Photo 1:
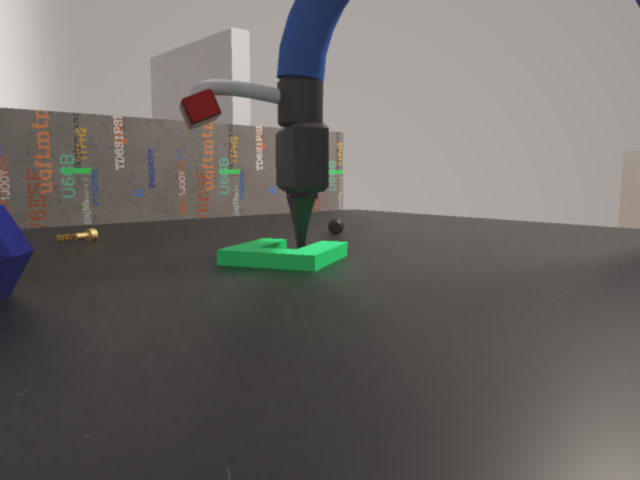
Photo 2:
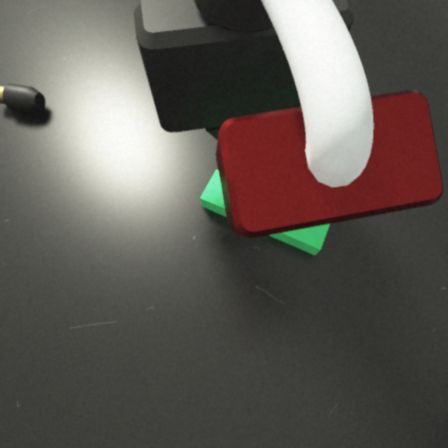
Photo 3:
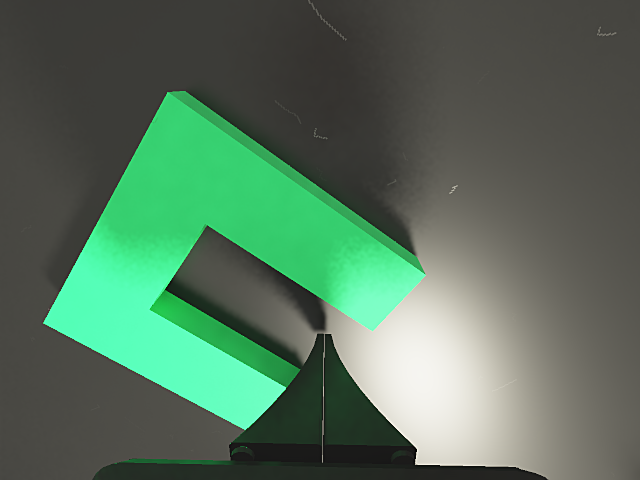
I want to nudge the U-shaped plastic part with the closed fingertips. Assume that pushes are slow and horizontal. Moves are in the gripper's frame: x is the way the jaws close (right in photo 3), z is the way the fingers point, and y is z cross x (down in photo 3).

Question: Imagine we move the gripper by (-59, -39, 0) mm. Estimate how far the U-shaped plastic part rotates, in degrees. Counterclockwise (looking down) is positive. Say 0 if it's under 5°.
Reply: 0
